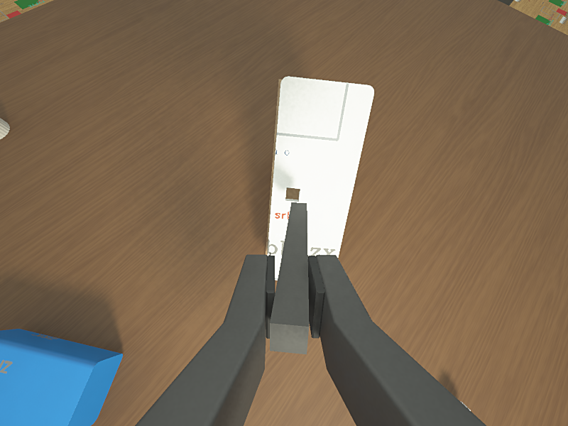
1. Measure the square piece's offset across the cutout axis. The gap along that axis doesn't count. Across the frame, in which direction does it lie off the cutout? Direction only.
right
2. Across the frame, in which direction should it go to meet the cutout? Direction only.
left
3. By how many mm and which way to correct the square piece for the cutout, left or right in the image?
2.5 mm left
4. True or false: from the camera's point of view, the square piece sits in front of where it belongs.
False
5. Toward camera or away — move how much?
1.7 mm toward the camera.
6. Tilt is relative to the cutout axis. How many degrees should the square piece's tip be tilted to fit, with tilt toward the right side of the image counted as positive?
-5°
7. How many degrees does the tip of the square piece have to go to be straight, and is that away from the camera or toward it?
2°, toward the camera
